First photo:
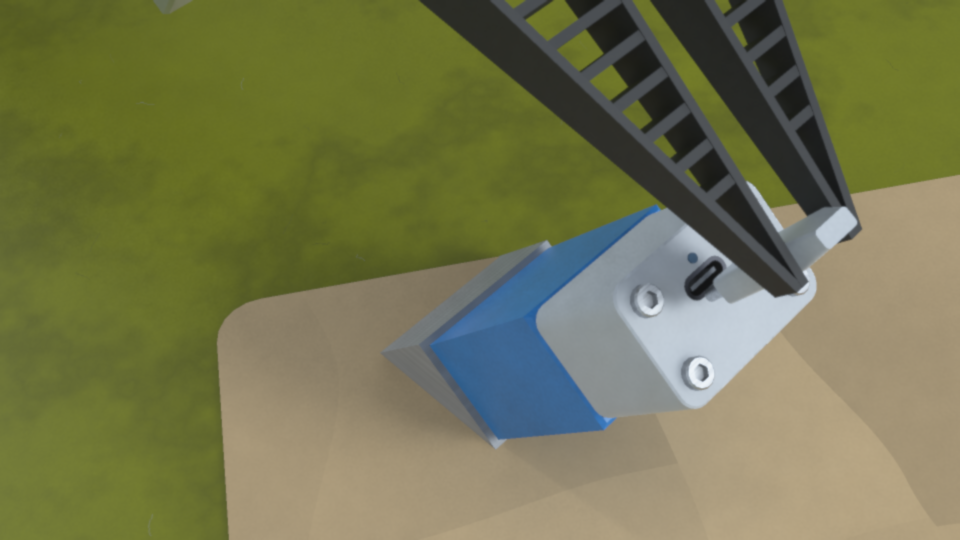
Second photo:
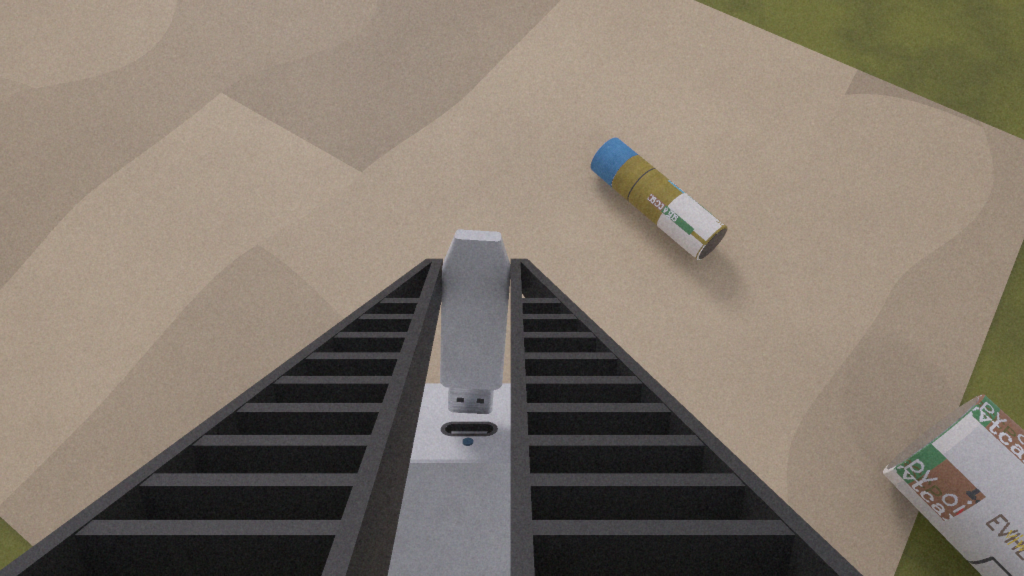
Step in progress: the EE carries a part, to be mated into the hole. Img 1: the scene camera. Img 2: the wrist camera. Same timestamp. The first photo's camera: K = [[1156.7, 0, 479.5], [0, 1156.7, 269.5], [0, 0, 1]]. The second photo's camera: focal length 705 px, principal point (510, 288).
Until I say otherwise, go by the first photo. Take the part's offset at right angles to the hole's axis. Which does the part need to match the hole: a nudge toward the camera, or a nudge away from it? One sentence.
It needs a nudge toward the camera.
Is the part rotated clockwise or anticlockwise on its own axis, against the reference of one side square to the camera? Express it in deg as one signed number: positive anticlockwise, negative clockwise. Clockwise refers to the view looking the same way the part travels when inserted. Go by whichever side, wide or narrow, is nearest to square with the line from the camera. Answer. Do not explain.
13
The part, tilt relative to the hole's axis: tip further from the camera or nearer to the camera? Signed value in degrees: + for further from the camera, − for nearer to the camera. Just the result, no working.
7
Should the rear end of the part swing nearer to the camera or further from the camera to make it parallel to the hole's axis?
further
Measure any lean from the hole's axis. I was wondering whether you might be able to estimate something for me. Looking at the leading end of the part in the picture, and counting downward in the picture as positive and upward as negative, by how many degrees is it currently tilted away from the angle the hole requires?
+6°
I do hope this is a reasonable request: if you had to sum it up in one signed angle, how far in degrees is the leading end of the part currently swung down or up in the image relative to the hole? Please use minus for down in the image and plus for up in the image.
-6°
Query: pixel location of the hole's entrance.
(705, 278)
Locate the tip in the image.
(721, 285)
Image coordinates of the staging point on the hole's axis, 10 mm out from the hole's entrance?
(740, 268)
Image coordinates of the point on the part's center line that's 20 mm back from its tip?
(779, 256)
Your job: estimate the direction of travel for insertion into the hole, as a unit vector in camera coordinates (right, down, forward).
[-0.41, 0.17, 0.90]
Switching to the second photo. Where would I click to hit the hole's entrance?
(469, 428)
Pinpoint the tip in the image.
(470, 409)
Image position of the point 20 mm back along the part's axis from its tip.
(474, 320)
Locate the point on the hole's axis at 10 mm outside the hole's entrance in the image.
(467, 381)
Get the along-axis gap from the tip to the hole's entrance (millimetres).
2.7
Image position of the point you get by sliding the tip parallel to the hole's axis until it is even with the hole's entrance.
(470, 422)
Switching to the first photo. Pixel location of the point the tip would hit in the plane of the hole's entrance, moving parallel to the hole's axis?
(712, 288)
